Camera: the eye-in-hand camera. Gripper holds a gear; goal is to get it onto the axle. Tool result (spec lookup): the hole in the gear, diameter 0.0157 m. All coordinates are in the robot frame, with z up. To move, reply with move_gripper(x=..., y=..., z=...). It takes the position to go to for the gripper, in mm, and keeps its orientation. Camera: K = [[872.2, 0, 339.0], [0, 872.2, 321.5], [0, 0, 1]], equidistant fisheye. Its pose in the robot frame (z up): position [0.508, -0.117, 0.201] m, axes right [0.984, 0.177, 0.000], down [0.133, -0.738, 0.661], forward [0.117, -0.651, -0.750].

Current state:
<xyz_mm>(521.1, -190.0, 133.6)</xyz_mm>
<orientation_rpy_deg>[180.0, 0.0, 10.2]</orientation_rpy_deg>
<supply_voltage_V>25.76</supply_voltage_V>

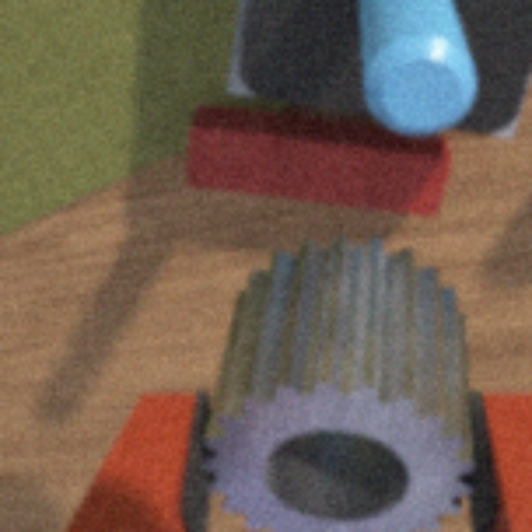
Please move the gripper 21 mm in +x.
move_gripper(x=542.1, y=-190.0, z=133.6)
